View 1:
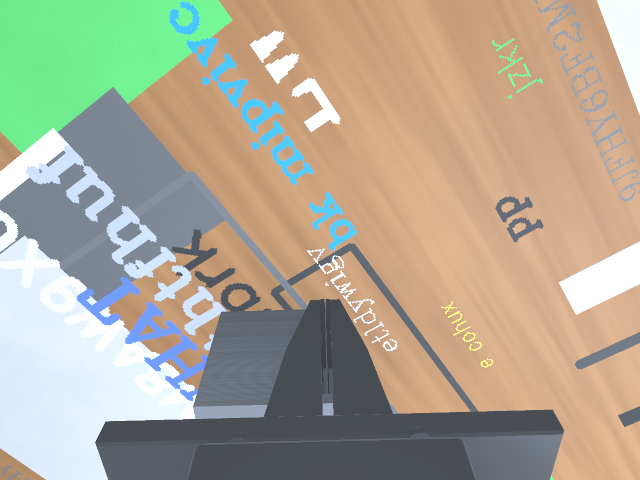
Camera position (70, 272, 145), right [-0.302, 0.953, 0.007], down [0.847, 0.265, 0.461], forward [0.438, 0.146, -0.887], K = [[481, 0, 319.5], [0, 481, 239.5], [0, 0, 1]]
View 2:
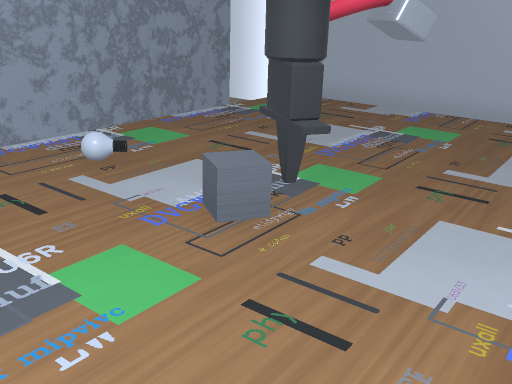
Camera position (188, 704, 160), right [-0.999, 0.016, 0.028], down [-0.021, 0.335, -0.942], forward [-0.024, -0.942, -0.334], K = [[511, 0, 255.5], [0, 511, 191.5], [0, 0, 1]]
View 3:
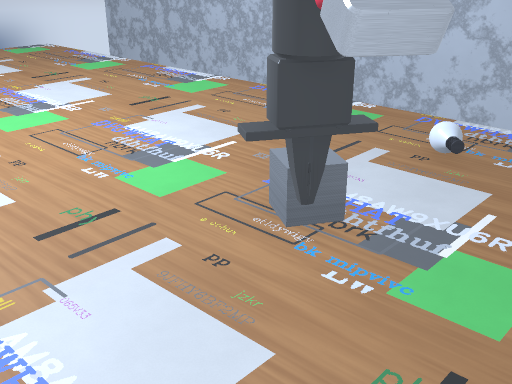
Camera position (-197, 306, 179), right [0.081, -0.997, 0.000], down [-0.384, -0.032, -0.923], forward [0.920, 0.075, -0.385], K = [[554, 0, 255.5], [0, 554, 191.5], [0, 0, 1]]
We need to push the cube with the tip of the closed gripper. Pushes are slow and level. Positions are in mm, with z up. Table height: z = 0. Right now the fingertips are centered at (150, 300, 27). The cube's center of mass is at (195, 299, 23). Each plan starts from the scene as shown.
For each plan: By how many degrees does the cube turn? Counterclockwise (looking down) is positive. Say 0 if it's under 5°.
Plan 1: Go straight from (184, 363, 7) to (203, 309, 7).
-14
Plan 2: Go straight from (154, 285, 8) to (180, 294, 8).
0
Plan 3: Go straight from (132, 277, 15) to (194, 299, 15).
0
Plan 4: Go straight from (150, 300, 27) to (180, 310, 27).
-14
